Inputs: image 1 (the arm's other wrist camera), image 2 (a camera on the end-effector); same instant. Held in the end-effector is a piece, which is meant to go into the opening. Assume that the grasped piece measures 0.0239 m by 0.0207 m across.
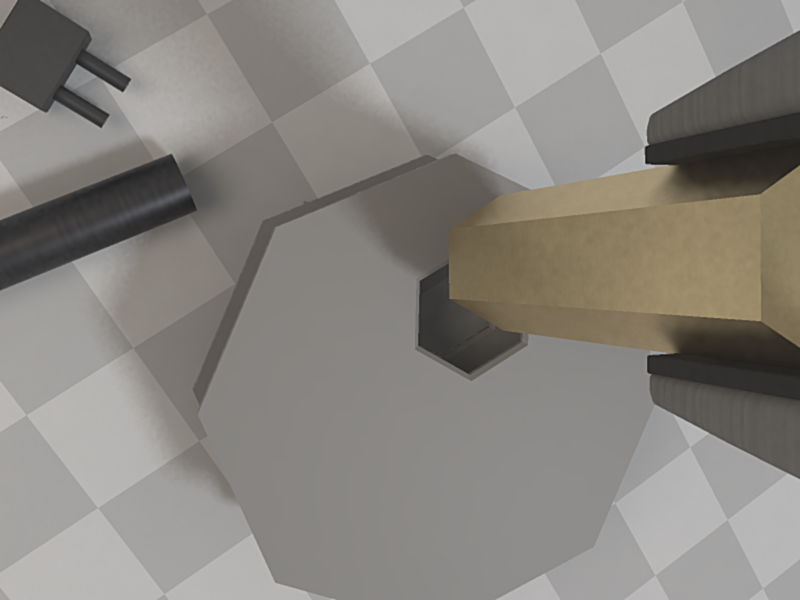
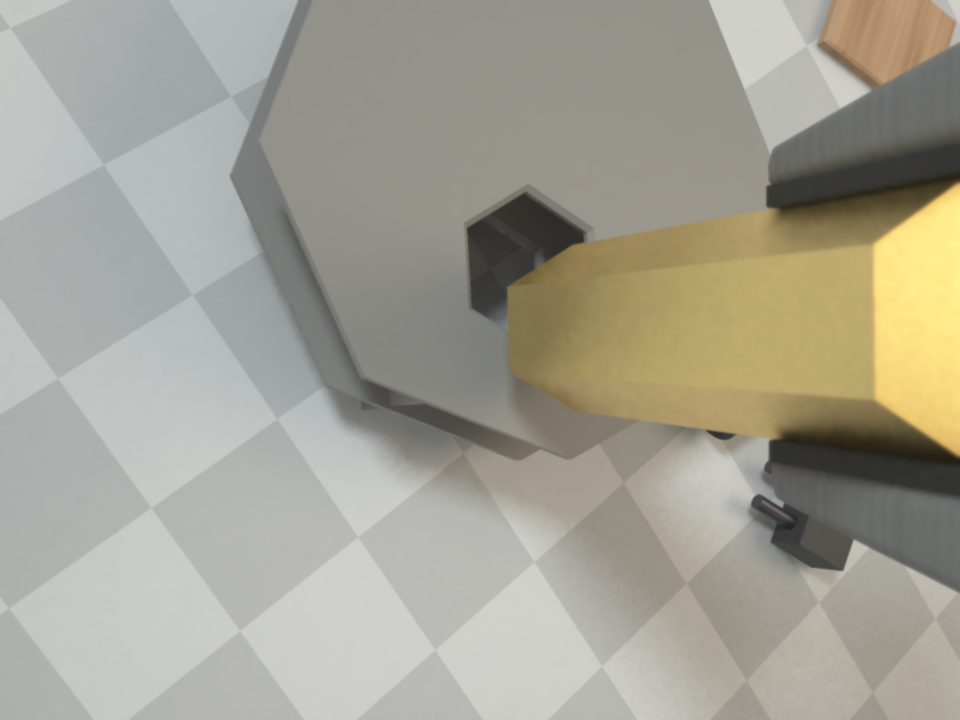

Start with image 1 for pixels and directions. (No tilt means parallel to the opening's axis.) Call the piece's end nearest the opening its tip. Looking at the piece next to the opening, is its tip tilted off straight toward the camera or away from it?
Its tip is tilted off toward the camera.
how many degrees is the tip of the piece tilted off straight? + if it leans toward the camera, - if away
+2.3°
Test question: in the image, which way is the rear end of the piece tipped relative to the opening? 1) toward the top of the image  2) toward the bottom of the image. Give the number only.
1
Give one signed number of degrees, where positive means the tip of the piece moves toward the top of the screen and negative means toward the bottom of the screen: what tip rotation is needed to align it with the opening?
7.8
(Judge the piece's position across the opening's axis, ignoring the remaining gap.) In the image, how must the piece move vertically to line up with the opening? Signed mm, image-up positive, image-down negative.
-10 mm
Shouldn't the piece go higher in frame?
No
